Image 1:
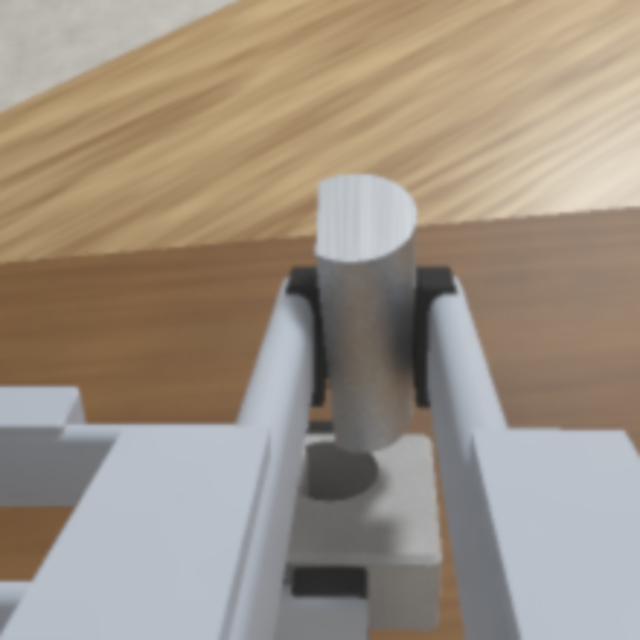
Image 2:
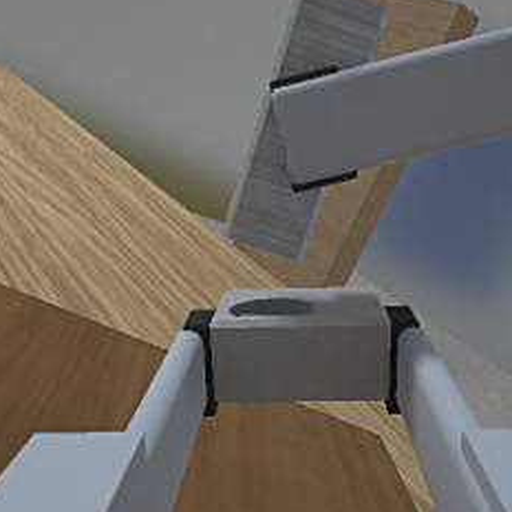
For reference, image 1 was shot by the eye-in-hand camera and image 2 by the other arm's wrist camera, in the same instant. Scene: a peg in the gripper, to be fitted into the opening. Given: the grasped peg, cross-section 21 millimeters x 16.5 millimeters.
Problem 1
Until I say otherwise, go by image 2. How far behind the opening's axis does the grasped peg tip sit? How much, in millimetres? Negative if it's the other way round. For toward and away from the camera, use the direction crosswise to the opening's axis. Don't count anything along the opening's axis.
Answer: 7.4
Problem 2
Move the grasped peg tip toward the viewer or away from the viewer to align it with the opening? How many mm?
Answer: 7.4 mm toward
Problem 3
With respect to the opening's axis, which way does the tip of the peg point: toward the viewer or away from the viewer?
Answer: away
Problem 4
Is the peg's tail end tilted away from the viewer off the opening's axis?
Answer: no
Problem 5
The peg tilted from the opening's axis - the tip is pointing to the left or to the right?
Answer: left
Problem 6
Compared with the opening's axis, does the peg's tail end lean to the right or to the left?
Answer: right
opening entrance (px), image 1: [330, 469]
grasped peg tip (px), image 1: [363, 411]
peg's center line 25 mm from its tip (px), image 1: [359, 338]
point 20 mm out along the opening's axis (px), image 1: [328, 394]
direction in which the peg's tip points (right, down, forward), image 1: [0.08, 0.63, 0.78]
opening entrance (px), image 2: [272, 309]
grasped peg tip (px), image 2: [263, 245]
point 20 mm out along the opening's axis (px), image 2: [270, 225]
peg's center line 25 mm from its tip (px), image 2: [296, 143]
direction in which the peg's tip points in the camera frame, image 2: [-0.31, 0.89, 0.34]
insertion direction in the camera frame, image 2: [0.03, 0.95, 0.32]
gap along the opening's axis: 14.2 mm
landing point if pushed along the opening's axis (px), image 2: [264, 301]
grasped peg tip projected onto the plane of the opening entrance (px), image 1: [364, 463]
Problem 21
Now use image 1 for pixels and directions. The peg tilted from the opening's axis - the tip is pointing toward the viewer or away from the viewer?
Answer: away
